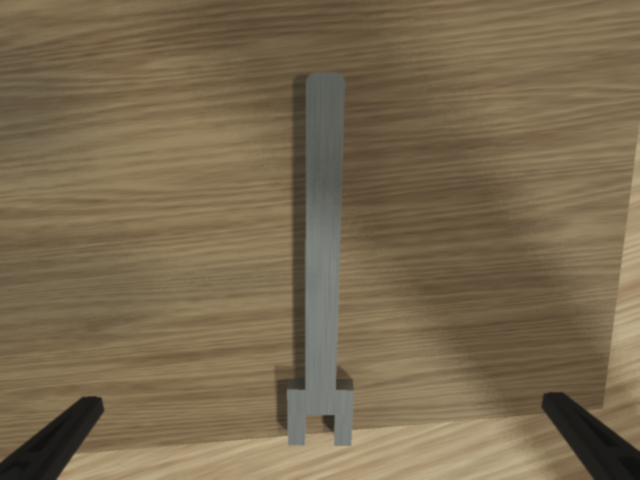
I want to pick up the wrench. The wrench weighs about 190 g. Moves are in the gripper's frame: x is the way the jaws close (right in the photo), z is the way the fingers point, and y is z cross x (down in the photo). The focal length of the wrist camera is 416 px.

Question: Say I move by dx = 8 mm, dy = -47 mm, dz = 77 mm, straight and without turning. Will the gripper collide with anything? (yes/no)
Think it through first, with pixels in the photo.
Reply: Path of the gripper's tip: (322, 401) to (341, 158)
Height above the table: 94 mm to 17 mm
Nothing is in the way.
Answer: no

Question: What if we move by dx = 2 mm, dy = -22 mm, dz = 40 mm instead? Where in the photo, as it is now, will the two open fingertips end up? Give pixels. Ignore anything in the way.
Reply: (160, 257) and (493, 253)

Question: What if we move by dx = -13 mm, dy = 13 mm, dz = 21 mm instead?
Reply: (103, 393) and (455, 390)

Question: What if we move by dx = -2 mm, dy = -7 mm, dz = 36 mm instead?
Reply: (150, 307) and (481, 304)

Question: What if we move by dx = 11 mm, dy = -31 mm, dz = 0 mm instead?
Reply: (132, 281) and (618, 277)
